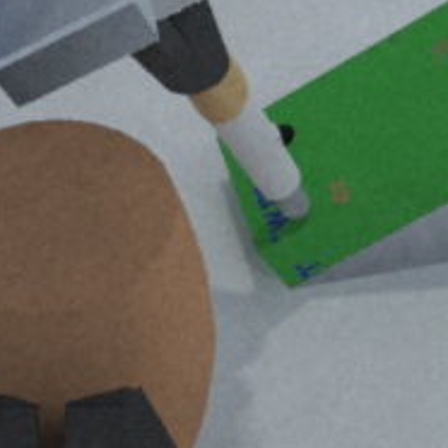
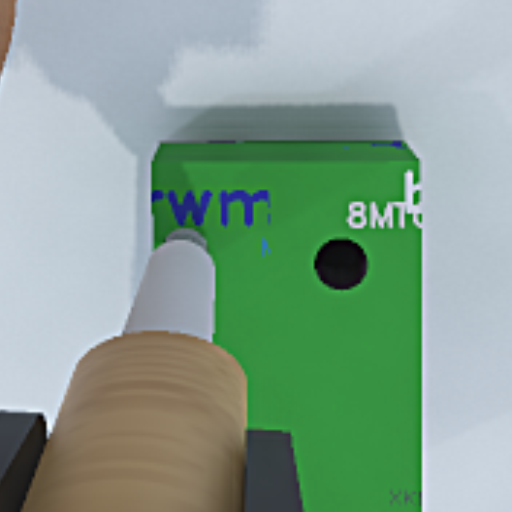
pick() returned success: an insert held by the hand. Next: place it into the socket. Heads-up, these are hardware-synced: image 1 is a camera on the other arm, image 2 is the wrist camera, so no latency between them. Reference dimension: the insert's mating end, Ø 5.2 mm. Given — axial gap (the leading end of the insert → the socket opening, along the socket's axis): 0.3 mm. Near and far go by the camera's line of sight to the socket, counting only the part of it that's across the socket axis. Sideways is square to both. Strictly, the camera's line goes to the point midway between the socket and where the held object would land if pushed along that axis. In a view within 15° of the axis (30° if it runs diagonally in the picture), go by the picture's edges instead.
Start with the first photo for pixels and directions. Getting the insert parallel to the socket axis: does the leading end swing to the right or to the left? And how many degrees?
Right, 4°
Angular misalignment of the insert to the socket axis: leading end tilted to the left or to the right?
Left
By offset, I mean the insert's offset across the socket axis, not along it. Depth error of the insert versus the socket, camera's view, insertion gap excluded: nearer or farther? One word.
nearer
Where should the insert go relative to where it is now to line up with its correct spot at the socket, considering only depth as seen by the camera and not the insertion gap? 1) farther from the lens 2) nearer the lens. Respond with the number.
1
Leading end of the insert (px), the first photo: [297, 208]
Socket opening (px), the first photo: [280, 136]
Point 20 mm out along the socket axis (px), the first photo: [228, 70]
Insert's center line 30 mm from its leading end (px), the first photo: [225, 100]
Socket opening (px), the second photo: [341, 264]
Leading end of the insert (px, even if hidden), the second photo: [186, 246]
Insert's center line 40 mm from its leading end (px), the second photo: [149, 431]
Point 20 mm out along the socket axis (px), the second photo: [359, 328]
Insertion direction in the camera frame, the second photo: [0.09, -0.08, 0.99]
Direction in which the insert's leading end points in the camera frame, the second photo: [0.10, -0.14, 0.98]
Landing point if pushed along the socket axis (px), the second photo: [186, 245]
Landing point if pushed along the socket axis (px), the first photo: [298, 209]
